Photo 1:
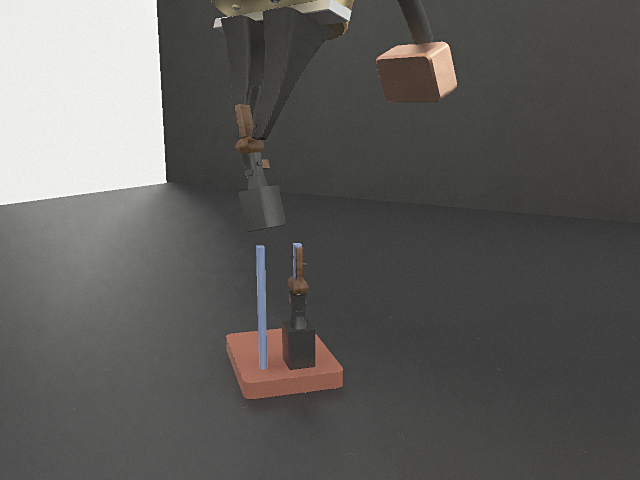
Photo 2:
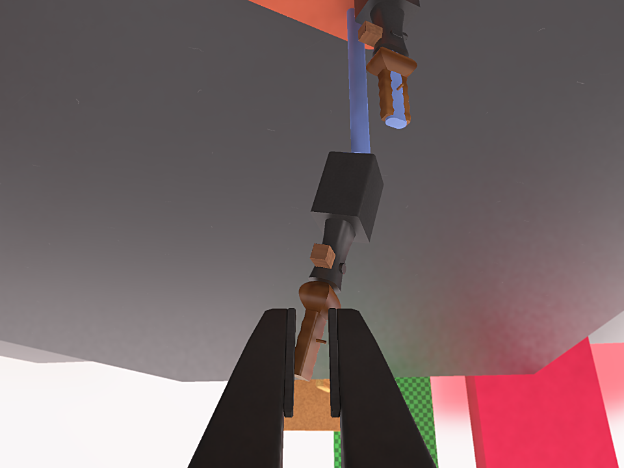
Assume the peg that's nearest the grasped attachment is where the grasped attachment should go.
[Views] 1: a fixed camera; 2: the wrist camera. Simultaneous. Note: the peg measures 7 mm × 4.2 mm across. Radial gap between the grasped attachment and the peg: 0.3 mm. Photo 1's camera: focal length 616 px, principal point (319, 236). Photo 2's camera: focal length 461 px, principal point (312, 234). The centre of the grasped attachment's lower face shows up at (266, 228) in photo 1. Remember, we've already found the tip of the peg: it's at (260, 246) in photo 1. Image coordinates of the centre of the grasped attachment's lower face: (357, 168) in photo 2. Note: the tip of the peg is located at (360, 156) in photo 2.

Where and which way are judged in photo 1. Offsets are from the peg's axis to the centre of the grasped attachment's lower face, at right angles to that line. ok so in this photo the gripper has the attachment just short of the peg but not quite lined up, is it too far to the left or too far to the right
too far to the right
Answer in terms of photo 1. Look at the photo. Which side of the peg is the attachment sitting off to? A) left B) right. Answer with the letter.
B
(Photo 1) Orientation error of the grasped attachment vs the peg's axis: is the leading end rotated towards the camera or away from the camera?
towards
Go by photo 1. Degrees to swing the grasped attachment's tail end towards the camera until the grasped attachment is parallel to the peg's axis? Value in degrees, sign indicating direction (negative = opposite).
+12
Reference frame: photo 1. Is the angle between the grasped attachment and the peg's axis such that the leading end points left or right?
right
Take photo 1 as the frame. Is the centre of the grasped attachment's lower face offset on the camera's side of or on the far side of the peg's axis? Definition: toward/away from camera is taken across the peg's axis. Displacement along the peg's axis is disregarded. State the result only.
far side
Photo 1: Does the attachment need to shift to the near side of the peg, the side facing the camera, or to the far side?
near
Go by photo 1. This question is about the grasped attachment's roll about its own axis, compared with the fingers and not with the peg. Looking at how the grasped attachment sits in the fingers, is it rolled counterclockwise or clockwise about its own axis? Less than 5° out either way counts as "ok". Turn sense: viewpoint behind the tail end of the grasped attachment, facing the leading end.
counterclockwise
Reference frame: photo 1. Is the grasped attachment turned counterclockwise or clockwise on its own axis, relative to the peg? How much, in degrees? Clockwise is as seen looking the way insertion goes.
clockwise, 46°
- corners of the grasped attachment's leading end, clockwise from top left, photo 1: (245, 232), (267, 228), (287, 224), (265, 229)
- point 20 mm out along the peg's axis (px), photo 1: (259, 209)
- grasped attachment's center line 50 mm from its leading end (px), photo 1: (248, 138)
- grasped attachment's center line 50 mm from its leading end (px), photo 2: (316, 313)
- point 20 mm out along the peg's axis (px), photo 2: (363, 207)
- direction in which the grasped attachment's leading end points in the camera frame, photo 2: [0.27, -0.89, 0.38]
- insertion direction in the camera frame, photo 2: [0.01, -0.91, 0.41]
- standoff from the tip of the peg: 8.7 mm
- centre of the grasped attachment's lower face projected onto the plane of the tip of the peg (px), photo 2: (356, 146)
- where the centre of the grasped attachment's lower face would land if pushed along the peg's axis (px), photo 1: (266, 244)
